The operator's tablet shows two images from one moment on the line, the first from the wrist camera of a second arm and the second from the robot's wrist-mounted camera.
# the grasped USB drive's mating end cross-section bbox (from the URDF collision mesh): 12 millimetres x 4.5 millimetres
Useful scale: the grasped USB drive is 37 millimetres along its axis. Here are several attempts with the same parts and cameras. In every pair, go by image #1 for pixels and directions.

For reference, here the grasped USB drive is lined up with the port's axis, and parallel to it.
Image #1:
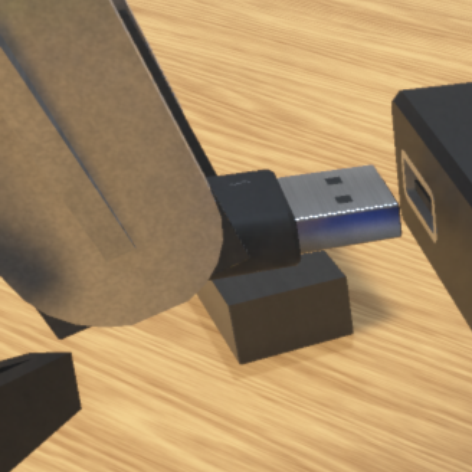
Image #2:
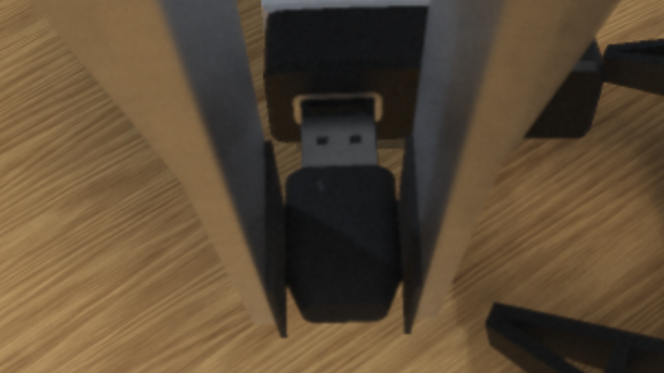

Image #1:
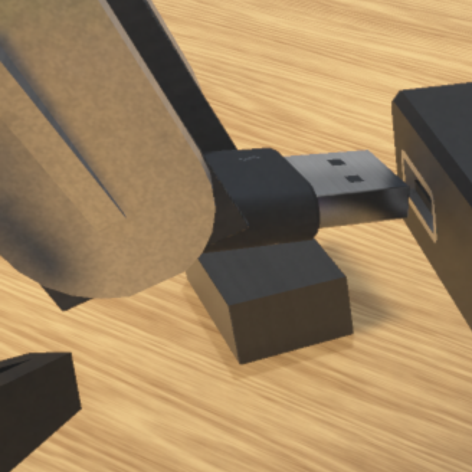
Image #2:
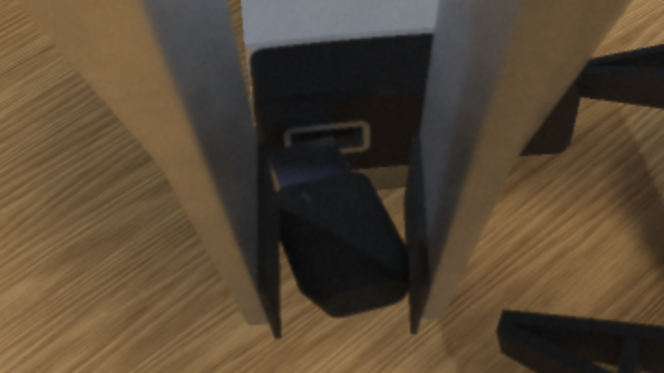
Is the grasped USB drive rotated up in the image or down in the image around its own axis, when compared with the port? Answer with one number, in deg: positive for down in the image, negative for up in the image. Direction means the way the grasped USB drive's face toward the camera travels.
0
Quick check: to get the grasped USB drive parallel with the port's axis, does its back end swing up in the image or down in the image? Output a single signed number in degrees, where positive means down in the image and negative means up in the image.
3
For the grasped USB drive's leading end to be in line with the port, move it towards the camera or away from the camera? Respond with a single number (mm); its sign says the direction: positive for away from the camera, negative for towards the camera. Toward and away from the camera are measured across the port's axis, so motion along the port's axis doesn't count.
-4.6
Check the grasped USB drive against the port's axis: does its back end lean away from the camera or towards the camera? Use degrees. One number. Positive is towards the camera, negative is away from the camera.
13
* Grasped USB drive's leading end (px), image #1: [388, 183]
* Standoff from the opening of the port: 2.5 mm

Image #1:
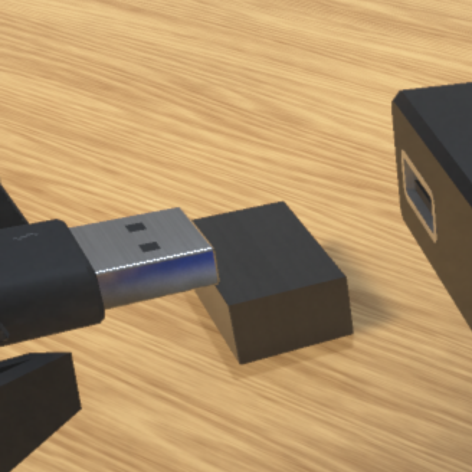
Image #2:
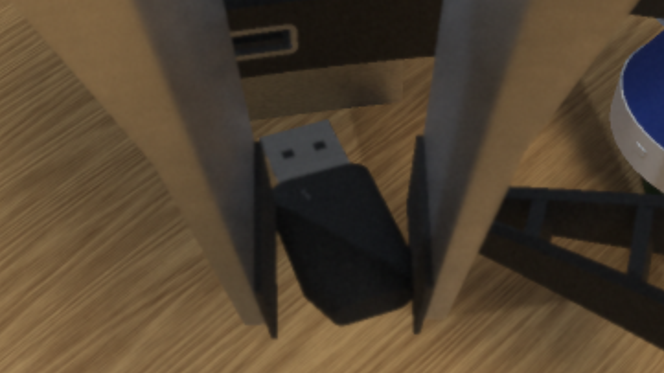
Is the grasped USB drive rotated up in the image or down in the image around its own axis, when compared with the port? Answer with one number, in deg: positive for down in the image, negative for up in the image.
-1
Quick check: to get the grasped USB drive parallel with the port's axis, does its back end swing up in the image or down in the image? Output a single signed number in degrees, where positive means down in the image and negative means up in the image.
-3
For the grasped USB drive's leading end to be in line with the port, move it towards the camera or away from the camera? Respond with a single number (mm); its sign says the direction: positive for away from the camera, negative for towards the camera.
2.9
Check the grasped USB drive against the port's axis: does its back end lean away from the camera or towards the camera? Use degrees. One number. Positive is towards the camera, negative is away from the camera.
10
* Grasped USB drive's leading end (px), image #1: [200, 244]
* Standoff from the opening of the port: 25.7 mm

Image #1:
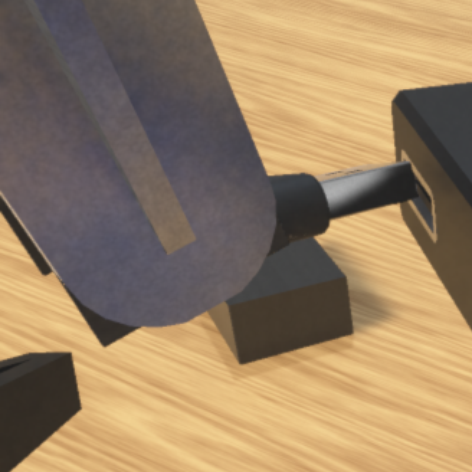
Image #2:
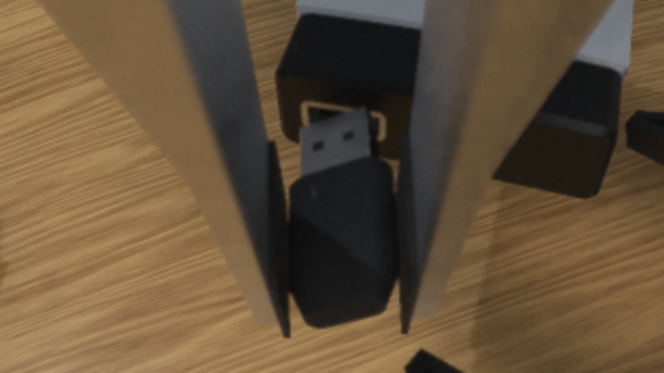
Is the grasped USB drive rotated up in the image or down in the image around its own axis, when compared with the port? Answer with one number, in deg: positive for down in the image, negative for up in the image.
-23
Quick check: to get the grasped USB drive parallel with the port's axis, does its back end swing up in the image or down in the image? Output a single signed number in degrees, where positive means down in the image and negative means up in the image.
-5
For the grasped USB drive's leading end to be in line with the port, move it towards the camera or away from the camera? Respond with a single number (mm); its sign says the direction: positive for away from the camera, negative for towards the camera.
1.0
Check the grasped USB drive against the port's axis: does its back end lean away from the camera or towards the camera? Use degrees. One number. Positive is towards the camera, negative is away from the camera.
15
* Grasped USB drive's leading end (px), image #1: [392, 180]
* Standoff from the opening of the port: 3.1 mm

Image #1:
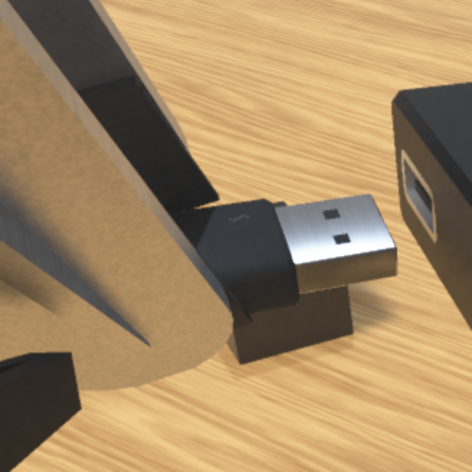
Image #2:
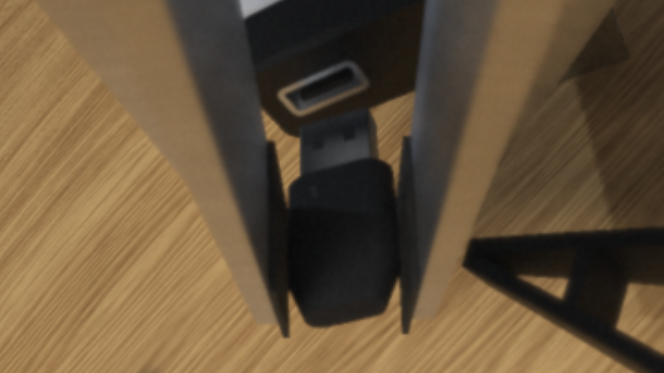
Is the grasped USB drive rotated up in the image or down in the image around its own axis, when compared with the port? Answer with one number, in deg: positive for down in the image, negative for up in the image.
9
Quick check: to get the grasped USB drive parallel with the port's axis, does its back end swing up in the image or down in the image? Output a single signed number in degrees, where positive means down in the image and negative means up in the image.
0
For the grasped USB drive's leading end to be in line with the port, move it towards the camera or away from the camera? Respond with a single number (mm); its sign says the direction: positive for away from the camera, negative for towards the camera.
-2.1
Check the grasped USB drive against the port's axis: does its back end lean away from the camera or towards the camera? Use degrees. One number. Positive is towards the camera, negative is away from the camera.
0
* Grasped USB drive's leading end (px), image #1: [384, 233]
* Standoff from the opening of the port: 4.6 mm

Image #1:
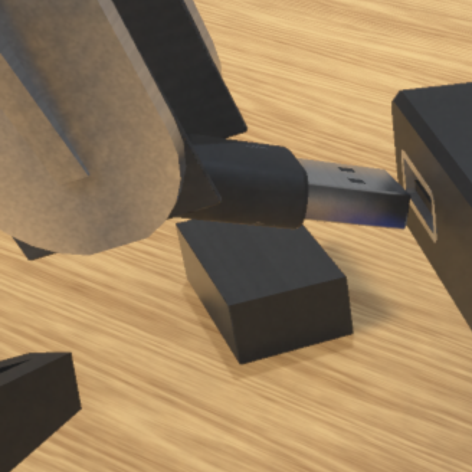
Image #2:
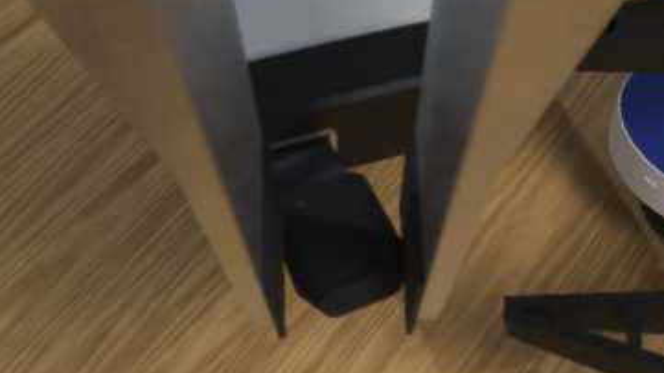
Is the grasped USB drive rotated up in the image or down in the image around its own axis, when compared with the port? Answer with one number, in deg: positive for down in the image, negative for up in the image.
-9
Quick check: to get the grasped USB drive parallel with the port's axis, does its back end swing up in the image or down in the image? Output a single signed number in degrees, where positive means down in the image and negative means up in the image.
15
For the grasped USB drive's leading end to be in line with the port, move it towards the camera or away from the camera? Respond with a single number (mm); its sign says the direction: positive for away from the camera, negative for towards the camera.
-0.1
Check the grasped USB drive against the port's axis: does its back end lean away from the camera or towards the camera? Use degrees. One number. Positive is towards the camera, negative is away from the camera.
5
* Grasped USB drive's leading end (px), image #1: [395, 199]
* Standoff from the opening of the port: 2.8 mm
